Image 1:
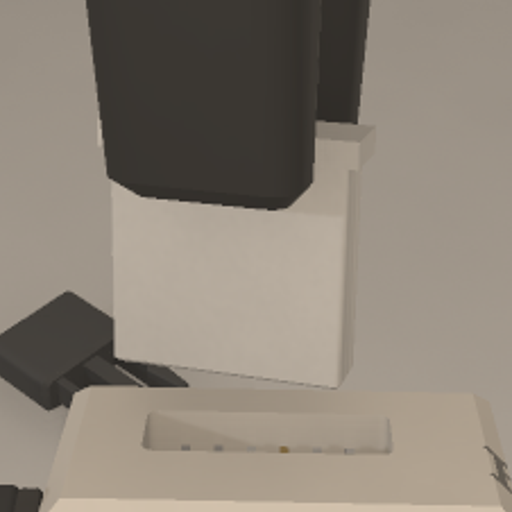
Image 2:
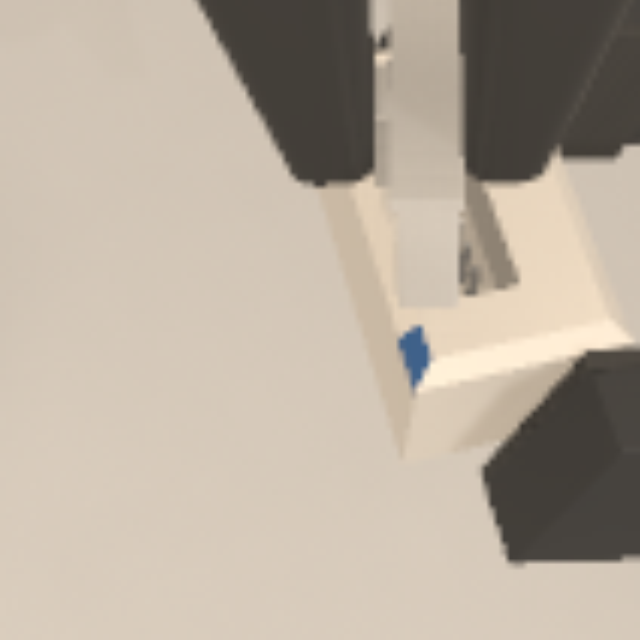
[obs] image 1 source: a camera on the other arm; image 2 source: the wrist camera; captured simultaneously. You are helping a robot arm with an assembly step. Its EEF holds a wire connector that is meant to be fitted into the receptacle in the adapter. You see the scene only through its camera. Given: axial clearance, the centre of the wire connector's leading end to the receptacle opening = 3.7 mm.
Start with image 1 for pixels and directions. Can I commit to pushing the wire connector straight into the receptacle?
No. Tilt the wire connector's back end 6 deg nearer to the camera, pivoting on its leading end. Turn it 16 deg anticlockwise, as seen from its back end. Shift the wire connector 2.7 mm to the right and 4.0 mm nearer to the camera. Then guide it straight in.
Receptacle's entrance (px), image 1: [268, 432]
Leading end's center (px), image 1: [233, 363]
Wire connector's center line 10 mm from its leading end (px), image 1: [235, 240]
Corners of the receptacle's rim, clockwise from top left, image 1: [148, 410], [388, 415], [394, 454], [140, 450]
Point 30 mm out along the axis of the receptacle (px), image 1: [274, 42]
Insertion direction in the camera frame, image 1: [-0.02, 0.91, 0.42]
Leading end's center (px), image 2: [426, 213]
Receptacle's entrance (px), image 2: [456, 199]
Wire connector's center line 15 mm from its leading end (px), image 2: [425, 116]
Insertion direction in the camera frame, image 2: [-0.07, 0.57, 0.82]
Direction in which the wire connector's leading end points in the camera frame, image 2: [0.02, 0.55, 0.84]
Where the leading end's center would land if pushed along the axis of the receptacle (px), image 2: [422, 235]
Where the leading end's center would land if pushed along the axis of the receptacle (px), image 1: [233, 404]

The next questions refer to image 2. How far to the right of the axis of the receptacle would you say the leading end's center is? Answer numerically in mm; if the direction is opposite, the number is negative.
-2.3
